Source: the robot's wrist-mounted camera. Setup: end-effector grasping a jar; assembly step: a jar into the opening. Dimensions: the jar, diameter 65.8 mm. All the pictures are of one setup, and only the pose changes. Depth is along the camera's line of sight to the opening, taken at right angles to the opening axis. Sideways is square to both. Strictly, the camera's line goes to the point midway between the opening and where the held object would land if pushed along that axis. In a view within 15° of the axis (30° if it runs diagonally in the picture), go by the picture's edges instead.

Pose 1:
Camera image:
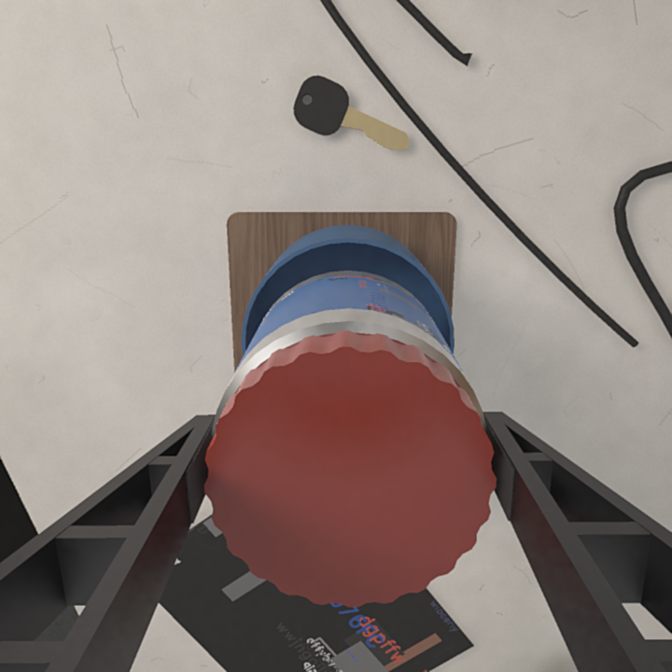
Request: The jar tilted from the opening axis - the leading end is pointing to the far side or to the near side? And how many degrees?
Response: 0.0°
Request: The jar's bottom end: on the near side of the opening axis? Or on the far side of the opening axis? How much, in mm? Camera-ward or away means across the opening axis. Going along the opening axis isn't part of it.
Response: 4.0 mm to the far side
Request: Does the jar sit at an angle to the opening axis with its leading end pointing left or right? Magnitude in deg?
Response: 0.1° left
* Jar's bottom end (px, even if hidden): (347,362)
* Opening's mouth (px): (347,345)

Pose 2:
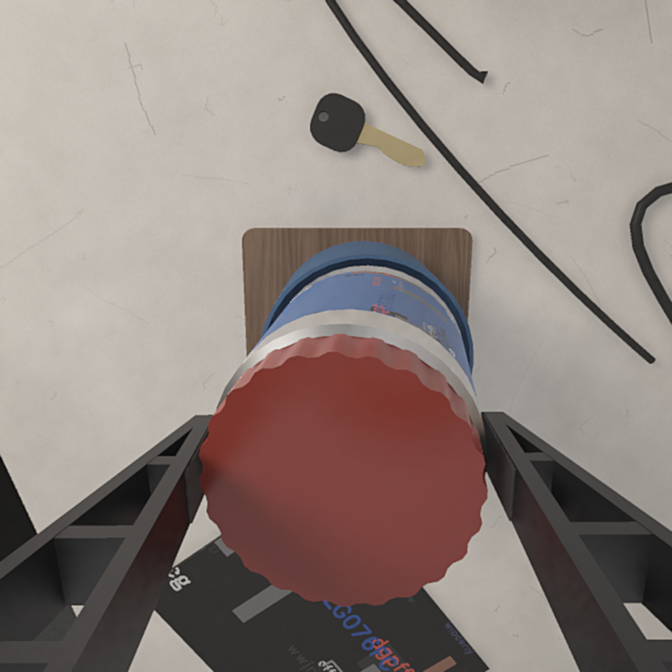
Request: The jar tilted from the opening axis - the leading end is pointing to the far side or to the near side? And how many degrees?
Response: 2.7° to the near side
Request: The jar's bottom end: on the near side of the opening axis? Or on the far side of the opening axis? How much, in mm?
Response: 2.9 mm to the near side
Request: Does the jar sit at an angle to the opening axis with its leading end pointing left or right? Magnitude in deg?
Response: 6.8° right
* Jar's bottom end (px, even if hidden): (367,358)
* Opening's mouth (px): (365,361)

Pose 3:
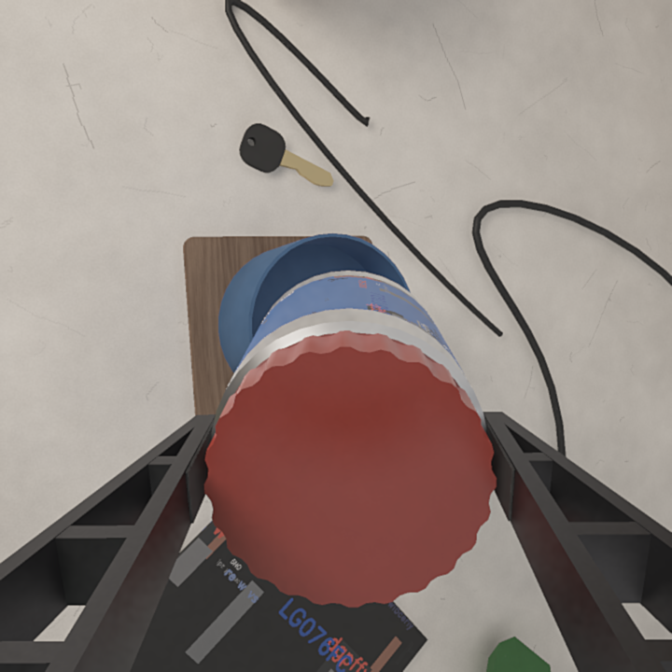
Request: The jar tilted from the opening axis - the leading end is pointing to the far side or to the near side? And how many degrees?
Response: 24.7° to the far side
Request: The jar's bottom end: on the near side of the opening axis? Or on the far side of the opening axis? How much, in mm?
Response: 12.3 mm to the near side
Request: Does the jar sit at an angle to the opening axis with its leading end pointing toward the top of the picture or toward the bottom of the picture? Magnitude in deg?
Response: 16.7° up
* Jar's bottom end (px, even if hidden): (347,363)
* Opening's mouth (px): (337,326)

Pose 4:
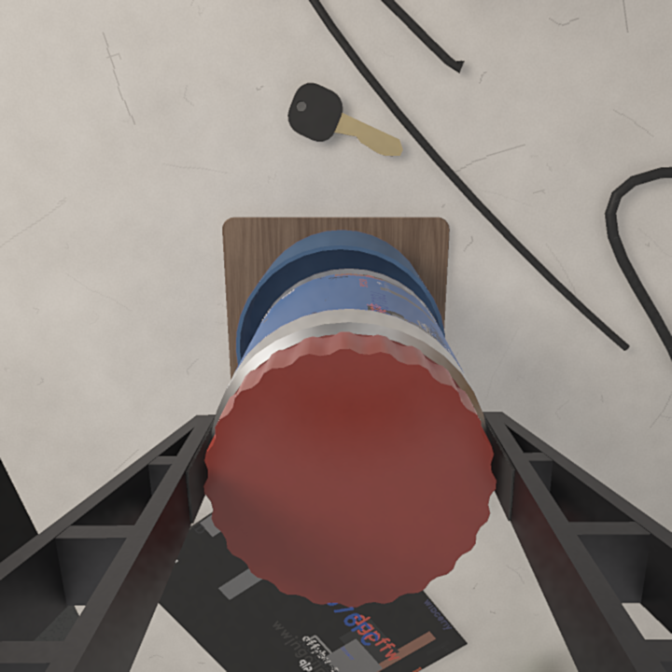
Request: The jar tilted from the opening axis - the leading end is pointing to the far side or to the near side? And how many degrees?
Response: 0.4° to the near side
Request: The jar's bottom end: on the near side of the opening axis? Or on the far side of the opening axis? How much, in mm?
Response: 0.4 mm to the far side
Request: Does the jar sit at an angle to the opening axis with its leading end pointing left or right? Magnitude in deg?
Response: 0.1° right
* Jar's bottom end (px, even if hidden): (348,360)
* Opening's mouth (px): (340,350)

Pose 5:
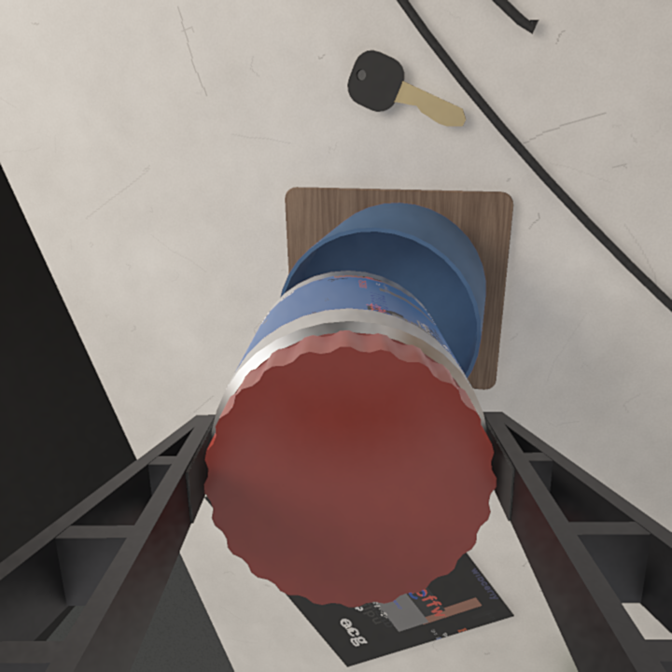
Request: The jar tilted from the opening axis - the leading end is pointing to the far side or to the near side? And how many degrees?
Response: 12.8° to the far side
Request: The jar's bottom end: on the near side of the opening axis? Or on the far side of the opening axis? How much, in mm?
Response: 7.5 mm to the far side
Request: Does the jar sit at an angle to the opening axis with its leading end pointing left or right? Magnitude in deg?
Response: 9.7° left
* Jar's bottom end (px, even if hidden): (347,363)
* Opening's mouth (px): (375,330)

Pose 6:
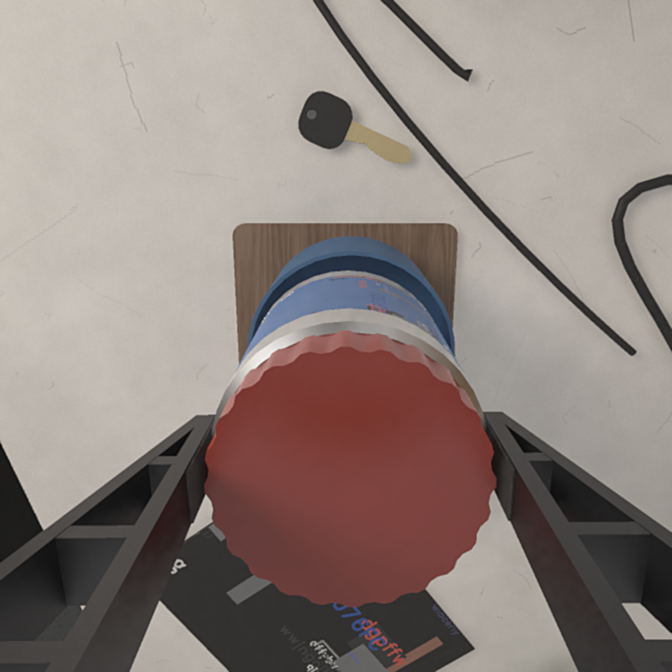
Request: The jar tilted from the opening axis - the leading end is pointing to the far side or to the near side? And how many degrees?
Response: 0.2° to the near side
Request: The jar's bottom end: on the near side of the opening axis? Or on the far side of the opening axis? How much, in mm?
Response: 0.9 mm to the near side
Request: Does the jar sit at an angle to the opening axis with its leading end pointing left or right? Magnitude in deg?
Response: 0.3° left
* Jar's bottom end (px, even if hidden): (347,363)
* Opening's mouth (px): (350,355)

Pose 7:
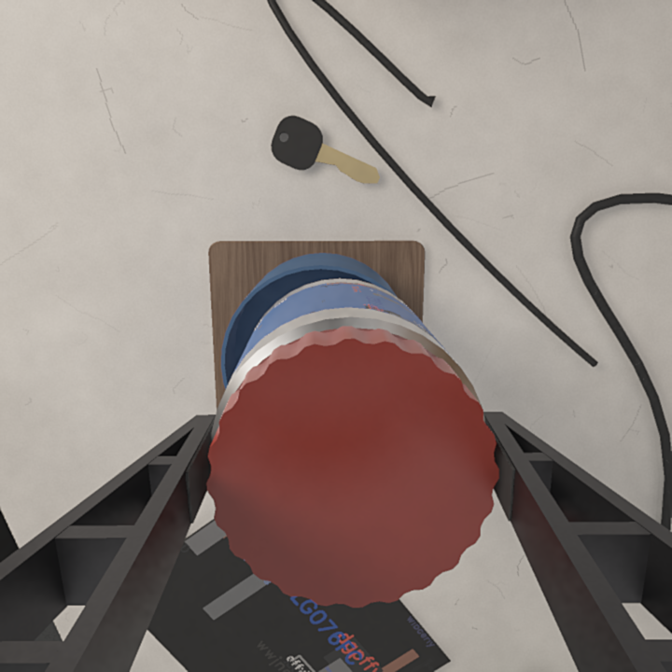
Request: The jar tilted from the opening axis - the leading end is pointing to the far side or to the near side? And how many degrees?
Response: 0.3° to the far side
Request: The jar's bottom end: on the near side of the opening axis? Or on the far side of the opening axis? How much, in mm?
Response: 3.3 mm to the near side
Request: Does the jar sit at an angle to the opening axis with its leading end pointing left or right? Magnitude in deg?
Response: 1.4° left
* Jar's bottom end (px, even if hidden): (339,371)
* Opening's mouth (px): (321,365)

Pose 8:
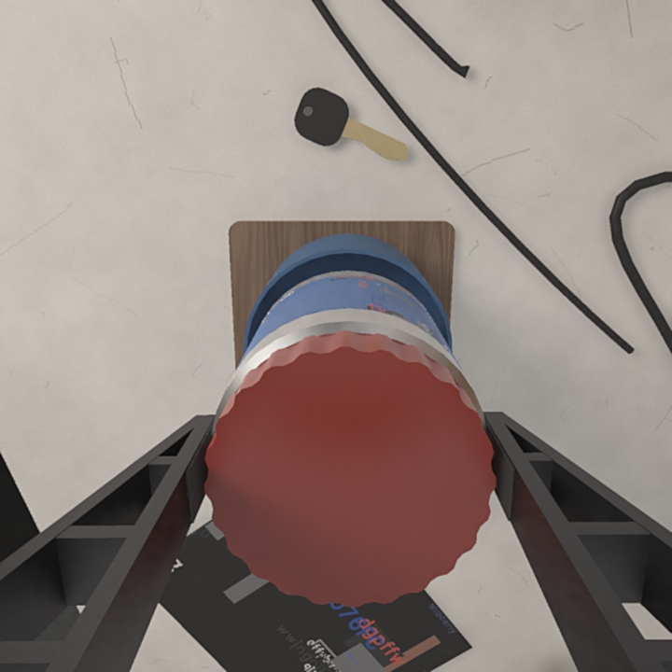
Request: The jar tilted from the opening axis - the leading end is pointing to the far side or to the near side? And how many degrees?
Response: 0.0°
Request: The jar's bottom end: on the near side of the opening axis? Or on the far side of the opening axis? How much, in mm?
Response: 0.0 mm
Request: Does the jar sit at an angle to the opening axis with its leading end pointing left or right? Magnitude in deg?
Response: 0.0°
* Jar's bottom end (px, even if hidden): (347,363)
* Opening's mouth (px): (347,353)
